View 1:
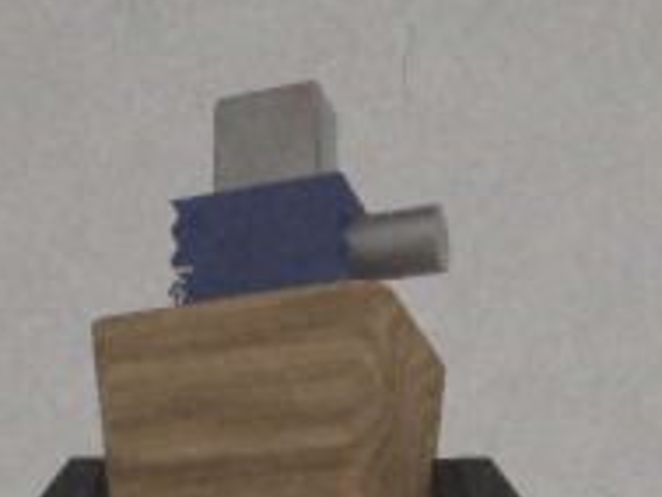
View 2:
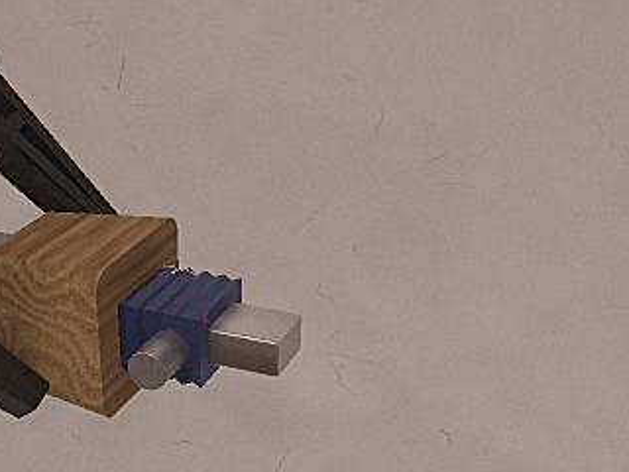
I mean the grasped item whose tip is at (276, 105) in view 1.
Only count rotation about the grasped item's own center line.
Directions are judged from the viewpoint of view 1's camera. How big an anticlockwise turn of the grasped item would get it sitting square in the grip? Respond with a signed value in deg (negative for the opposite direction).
-20
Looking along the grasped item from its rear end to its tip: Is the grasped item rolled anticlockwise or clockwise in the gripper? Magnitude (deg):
Anticlockwise, 20°
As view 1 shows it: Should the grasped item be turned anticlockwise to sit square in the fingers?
No
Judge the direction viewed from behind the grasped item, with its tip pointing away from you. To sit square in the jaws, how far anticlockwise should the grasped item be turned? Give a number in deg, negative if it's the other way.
-20
